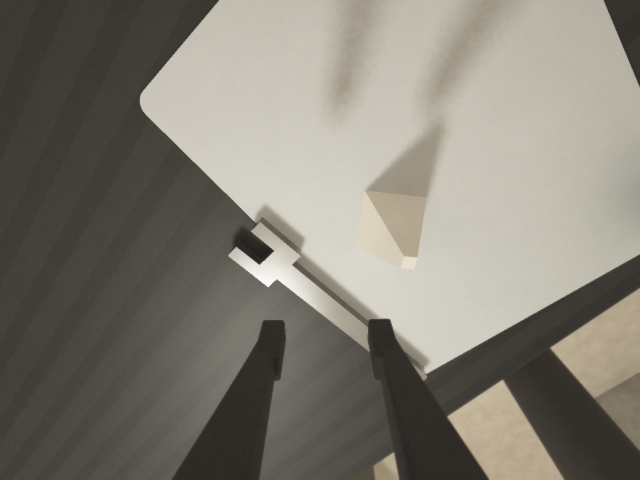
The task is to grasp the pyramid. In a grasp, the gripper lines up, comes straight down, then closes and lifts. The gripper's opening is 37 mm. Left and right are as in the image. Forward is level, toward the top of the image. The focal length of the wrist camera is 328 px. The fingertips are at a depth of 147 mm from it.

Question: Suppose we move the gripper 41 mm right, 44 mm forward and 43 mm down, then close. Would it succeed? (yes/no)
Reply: no

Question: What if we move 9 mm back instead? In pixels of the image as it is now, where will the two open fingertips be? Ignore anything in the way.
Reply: (286, 346) and (366, 345)

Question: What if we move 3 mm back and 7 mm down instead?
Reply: (287, 325) and (365, 324)
